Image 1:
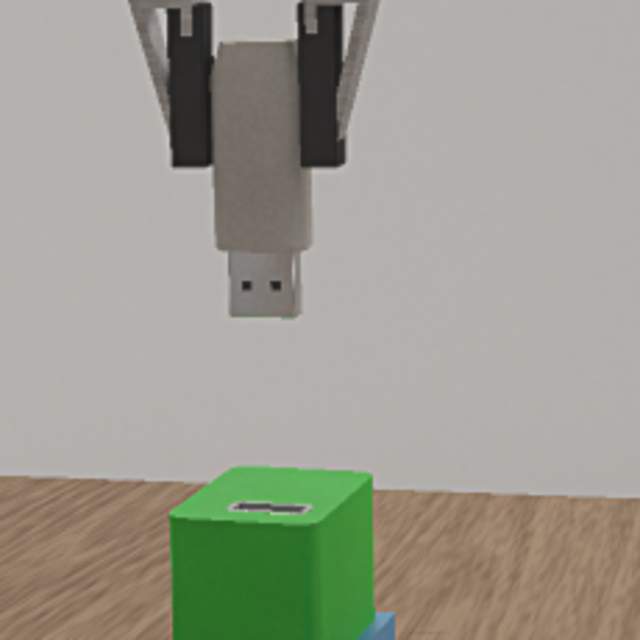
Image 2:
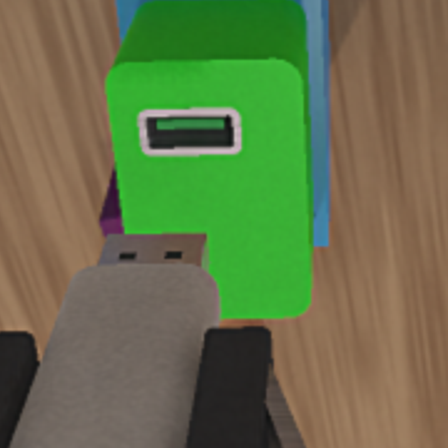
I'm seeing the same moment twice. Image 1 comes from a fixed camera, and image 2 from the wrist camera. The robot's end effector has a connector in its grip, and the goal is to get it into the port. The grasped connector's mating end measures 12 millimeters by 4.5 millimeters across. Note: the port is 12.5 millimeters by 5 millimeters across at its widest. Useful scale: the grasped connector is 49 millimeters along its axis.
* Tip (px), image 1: (265, 315)
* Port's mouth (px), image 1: (269, 507)
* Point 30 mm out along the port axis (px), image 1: (265, 343)
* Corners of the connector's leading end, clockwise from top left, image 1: (229, 316), (237, 312), (302, 314), (295, 318)
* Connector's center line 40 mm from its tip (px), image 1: (260, 90)
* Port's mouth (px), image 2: (190, 132)
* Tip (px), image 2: (158, 249)
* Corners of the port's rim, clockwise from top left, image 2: (145, 116), (232, 114), (234, 147), (148, 149)
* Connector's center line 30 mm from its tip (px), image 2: (121, 394)
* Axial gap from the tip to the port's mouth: 35.1 mm
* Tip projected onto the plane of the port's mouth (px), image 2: (188, 132)
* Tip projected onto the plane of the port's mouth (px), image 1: (270, 508)
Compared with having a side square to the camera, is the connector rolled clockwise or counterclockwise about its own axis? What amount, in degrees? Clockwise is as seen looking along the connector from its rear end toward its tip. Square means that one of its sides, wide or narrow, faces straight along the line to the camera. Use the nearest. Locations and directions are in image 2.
Counterclockwise, 18.2°
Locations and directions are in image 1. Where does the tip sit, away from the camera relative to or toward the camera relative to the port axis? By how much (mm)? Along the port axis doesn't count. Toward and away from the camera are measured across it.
Toward, 0.1 mm
